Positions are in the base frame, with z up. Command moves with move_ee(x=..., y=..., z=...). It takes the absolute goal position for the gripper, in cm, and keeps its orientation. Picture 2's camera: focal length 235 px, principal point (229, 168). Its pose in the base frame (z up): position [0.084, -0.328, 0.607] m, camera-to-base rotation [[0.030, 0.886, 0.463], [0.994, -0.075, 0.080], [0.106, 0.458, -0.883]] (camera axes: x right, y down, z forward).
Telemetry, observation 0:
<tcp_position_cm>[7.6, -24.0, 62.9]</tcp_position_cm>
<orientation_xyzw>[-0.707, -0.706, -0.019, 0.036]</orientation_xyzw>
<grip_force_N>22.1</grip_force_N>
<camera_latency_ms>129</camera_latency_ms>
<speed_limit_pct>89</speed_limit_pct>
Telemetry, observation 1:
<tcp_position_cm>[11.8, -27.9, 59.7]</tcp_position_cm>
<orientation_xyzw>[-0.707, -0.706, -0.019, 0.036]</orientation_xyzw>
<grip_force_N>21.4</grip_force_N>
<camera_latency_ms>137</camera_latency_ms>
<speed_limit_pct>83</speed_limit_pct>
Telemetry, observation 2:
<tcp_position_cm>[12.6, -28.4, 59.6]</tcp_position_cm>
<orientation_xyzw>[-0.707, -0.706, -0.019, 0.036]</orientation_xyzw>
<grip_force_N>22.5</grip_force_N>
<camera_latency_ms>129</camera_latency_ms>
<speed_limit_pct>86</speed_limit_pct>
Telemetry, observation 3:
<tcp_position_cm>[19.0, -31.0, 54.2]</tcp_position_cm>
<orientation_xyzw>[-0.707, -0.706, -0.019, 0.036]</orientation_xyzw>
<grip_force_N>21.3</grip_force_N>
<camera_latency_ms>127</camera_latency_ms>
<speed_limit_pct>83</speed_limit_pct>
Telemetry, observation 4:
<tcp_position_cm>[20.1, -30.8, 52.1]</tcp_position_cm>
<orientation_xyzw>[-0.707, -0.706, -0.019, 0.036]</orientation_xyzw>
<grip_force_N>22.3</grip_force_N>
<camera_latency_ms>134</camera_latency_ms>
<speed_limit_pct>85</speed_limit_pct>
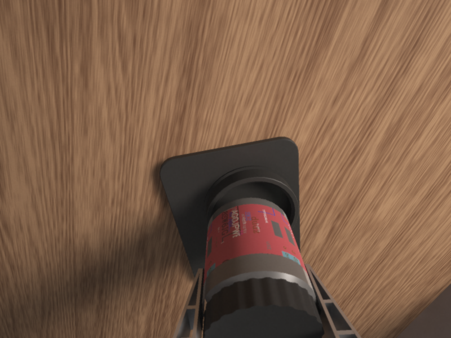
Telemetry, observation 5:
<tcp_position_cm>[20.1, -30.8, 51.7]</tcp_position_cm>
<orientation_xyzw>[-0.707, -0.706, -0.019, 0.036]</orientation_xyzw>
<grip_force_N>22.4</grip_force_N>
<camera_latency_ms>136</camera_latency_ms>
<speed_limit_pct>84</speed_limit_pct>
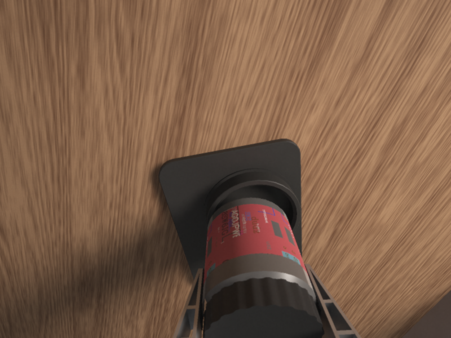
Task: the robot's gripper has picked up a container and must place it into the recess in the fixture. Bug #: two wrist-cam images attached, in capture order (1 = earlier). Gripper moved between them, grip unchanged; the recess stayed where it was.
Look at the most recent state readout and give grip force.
22.4 N
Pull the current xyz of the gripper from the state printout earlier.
[20.1, -30.8, 51.7]
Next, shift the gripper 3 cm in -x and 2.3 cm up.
move_ee(x=17.1, y=-30.8, z=54.0)
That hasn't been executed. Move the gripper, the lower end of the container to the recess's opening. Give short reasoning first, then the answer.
Now at [20.1, -30.8, 51.7]
Move by [-0.4, 0.5, -0.2]
x: 20.1 - 0.4 = 19.7
y: -30.8 + 0.5 = -30.3
z: 51.7 - 0.2 = 51.5
Answer: move_ee(x=19.7, y=-30.3, z=51.5)
